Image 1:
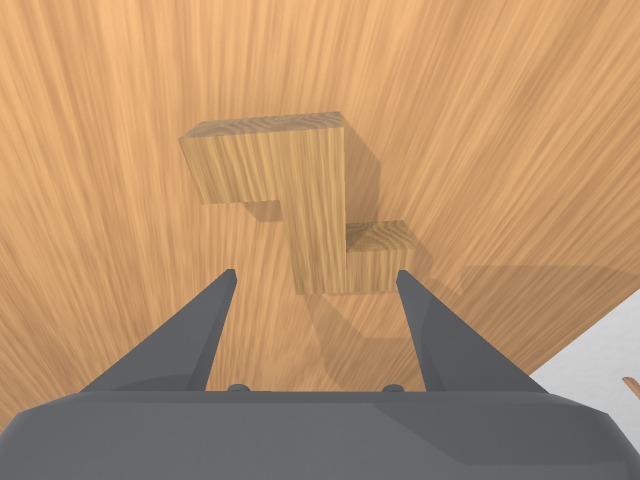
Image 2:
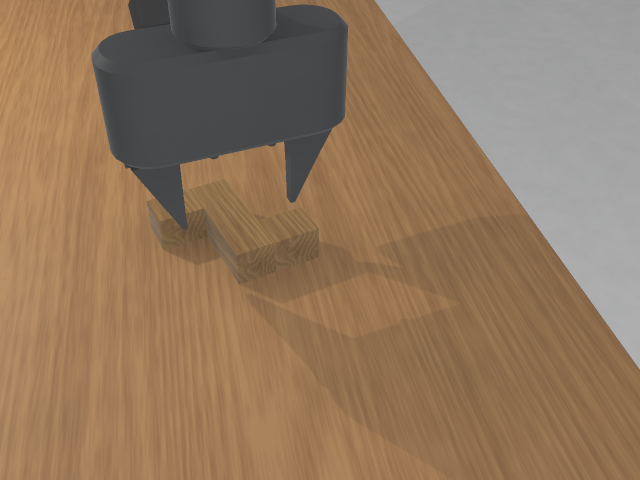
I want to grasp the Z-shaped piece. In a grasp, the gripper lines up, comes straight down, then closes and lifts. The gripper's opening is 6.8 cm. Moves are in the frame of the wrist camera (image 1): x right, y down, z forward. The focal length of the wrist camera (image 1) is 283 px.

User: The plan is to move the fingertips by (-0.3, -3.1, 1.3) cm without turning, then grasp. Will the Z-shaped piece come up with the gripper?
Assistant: Yes

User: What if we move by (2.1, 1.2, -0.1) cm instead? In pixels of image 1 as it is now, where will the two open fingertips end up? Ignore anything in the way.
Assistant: (284, 303) and (446, 304)

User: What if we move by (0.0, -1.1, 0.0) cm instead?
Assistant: (236, 247) and (397, 248)

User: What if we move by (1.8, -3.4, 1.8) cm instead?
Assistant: (283, 201) and (423, 202)

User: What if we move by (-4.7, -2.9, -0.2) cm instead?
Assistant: (119, 205) and (284, 207)

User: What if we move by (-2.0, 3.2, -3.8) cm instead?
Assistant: (126, 400) and (362, 401)
